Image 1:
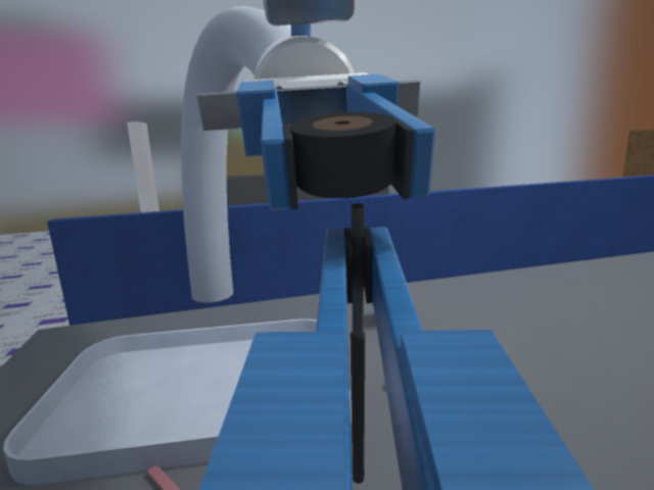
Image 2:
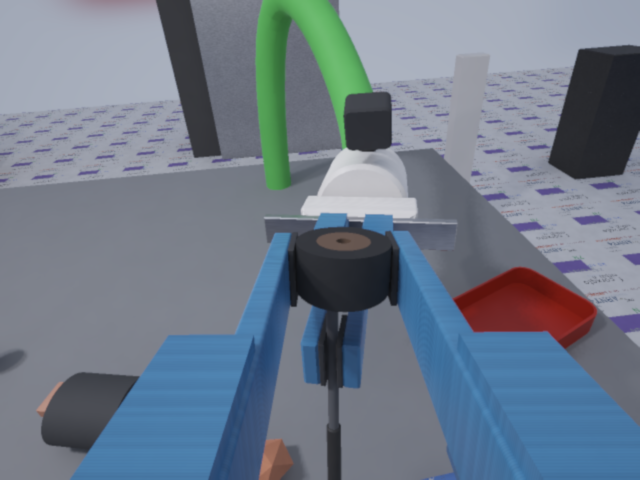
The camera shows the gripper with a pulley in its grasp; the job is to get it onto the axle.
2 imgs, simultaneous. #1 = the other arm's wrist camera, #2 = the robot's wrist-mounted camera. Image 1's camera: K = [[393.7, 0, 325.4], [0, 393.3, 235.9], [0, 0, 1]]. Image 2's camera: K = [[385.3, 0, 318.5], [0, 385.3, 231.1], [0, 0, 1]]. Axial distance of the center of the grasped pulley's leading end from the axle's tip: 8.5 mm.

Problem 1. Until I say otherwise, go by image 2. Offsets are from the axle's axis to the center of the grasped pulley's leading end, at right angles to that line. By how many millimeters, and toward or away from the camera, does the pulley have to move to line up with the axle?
3.0 mm away from the camera.
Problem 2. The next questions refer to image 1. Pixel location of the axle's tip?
(357, 205)
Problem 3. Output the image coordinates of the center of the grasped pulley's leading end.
(344, 180)
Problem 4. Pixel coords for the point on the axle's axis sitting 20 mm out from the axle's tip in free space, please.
(357, 148)
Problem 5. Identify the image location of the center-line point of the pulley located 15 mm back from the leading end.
(342, 135)
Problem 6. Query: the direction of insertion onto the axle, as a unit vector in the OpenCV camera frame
[0.04, 0.88, 0.47]
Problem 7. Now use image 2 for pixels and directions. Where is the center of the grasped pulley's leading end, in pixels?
(342, 290)
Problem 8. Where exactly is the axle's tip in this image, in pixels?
(332, 306)
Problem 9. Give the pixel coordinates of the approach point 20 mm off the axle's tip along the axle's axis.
(331, 257)
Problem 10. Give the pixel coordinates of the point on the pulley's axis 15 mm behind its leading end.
(343, 251)
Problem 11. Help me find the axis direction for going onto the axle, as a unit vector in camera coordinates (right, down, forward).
[0.02, 0.95, 0.31]
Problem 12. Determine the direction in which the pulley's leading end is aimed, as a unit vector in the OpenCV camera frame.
[0.00, 0.95, 0.31]
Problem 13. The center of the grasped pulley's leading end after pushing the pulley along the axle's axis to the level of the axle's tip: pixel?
(342, 310)
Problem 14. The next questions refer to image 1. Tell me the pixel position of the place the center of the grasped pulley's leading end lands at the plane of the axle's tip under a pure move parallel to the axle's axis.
(345, 203)
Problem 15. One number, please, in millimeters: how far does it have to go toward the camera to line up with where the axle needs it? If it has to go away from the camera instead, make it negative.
+2.3 mm
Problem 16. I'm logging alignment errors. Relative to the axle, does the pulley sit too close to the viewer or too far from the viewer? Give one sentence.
It sits too far from the viewer.
